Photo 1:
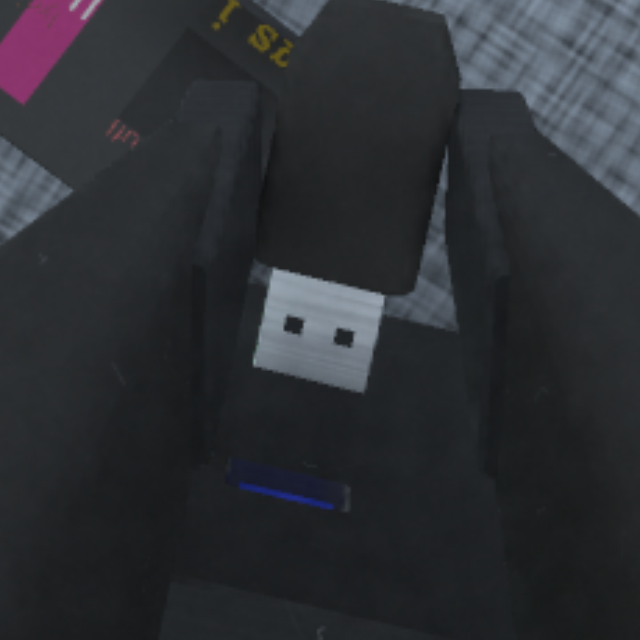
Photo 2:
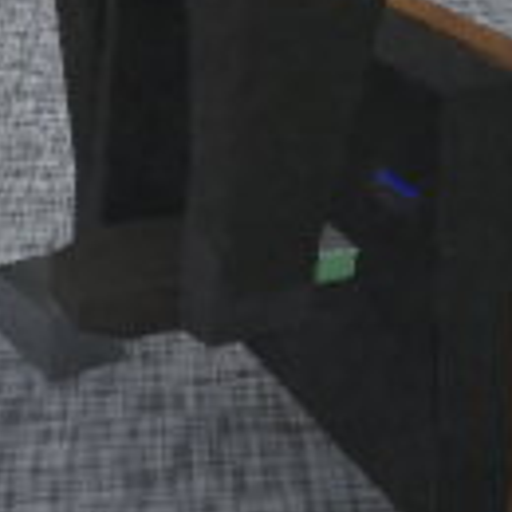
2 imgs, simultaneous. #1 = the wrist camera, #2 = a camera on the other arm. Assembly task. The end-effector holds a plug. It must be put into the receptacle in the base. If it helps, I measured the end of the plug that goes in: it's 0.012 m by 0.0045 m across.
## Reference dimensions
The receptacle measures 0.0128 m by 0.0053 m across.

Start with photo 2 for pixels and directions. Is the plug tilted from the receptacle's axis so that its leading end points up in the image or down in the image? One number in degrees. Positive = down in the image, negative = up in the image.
2

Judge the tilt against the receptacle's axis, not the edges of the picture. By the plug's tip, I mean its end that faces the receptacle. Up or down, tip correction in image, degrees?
Up 2°

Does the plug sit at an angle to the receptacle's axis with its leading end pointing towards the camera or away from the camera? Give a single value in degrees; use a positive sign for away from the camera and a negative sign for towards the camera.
3

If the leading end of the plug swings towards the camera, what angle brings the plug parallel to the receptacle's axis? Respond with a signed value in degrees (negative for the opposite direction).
3

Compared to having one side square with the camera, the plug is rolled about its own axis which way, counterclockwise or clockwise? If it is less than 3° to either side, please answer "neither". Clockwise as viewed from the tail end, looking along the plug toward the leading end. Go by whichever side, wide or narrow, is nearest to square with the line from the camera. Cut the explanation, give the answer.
Clockwise

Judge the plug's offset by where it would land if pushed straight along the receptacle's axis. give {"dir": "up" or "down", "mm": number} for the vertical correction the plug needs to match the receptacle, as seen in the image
{"dir": "up", "mm": 5}

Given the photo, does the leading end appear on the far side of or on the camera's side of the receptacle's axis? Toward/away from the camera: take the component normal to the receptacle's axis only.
Far side

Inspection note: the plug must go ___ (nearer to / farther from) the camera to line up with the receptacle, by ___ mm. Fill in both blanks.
Nearer to, 2 mm

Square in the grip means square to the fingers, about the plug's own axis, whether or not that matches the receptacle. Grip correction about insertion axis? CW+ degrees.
-6°

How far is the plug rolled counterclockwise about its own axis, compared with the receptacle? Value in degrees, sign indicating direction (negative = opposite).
-5

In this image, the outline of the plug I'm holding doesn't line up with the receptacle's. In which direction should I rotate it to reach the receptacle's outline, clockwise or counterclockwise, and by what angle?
Counterclockwise, 5°.
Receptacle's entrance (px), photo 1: (287, 484)
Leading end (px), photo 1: (311, 371)
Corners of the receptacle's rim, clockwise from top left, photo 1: (229, 456), (349, 485), (349, 513), (223, 483)
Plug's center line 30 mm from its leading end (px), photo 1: (369, 100)
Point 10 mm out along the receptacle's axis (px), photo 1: (311, 393)
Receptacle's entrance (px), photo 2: (393, 191)
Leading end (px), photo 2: (335, 242)
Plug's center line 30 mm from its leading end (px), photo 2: (136, 278)
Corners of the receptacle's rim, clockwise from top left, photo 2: (372, 159), (416, 189), (415, 225), (371, 193)
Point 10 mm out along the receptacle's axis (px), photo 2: (331, 204)
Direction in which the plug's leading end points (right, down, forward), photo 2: [0.86, -0.05, 0.51]
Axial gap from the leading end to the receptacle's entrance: 9 mm
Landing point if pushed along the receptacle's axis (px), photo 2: (393, 230)
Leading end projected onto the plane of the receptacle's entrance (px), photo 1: (290, 454)
